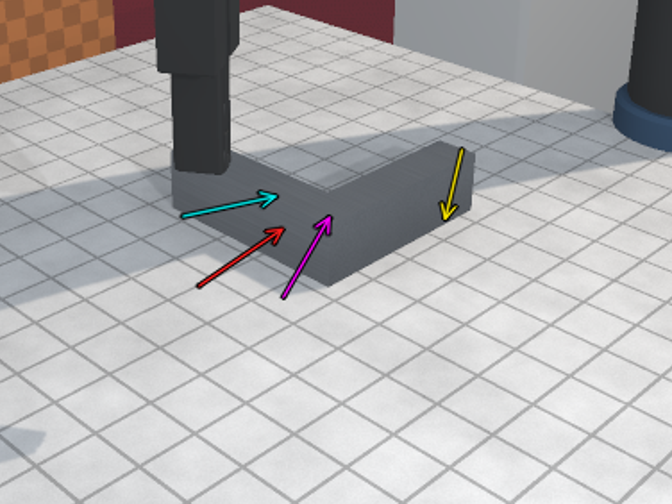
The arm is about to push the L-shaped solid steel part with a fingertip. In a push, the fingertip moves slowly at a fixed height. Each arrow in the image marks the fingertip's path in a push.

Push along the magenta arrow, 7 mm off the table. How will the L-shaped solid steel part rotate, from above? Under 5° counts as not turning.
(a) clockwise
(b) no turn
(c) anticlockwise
c
